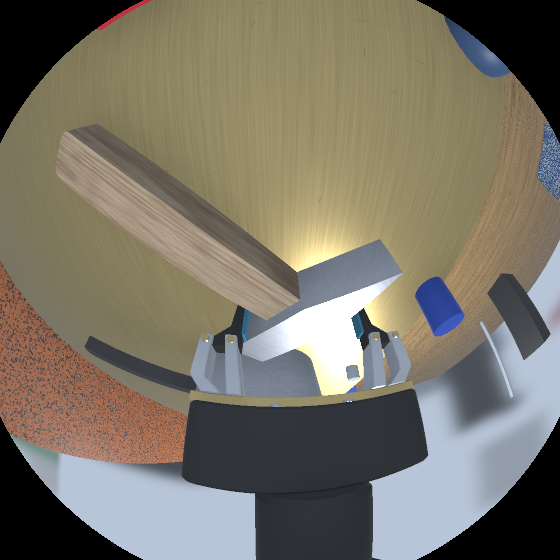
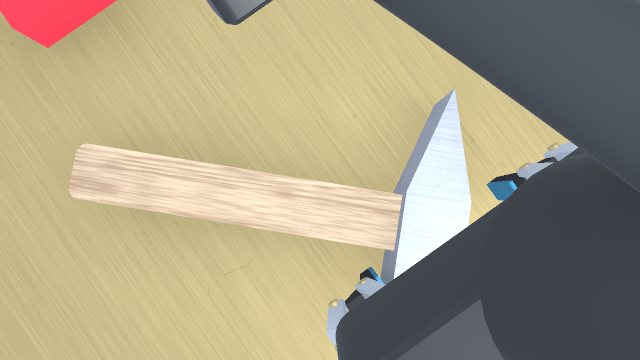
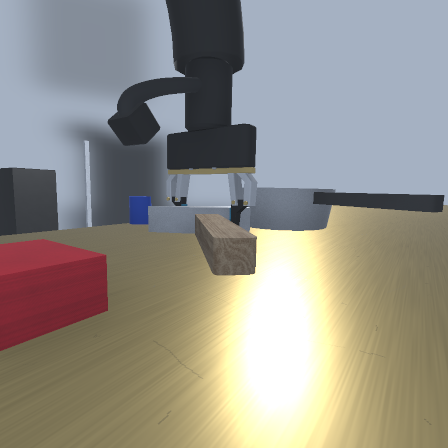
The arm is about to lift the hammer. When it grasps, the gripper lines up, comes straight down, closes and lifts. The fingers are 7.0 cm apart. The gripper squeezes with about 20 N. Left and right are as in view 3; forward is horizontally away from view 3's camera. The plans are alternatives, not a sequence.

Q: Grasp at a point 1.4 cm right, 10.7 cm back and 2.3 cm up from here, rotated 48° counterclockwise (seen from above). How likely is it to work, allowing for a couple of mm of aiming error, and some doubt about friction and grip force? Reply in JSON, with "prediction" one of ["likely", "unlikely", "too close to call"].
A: {"prediction": "unlikely"}

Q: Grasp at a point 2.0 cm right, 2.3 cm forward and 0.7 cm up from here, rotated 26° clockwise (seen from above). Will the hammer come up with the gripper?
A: No.

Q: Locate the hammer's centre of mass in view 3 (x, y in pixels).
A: (209, 220)
